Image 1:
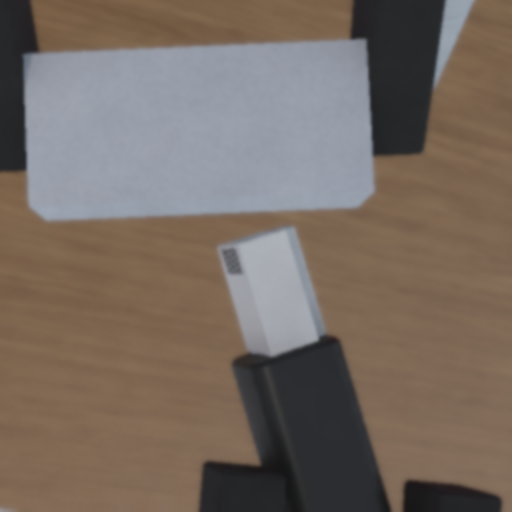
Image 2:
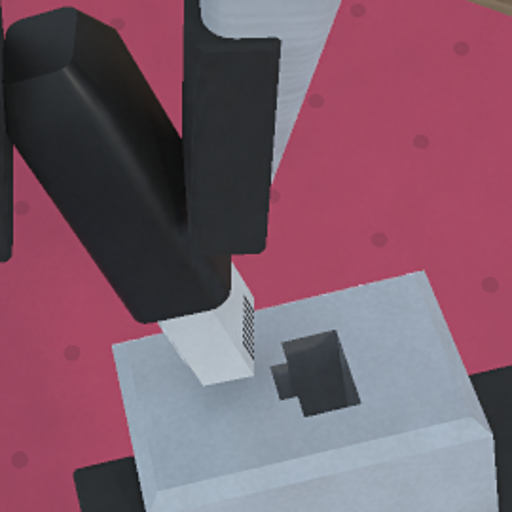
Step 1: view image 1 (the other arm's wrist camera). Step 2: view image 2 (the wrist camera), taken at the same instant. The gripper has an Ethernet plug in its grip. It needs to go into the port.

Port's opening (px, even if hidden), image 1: (173, 211)
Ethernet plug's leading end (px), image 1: (250, 237)
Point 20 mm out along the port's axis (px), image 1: (180, 368)
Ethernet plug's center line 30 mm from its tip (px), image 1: (316, 460)
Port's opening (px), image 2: (320, 372)
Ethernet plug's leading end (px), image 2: (229, 342)
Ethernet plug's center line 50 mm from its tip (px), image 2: (58, 76)
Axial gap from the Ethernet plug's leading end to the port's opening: 4.0 mm
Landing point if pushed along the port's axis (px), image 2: (234, 363)
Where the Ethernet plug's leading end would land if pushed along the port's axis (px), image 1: (248, 207)
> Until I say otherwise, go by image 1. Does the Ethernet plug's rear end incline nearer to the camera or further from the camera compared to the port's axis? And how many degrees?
Nearer, 1°
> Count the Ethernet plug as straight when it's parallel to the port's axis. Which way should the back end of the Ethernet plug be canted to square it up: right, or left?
It should be canted left.
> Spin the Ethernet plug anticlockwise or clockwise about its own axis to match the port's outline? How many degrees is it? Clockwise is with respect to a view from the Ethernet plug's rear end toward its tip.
Anticlockwise, 14°
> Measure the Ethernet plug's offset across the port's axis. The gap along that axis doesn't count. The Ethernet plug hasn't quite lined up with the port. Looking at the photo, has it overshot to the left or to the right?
It has overshot to the right.
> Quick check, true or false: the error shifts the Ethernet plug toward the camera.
False
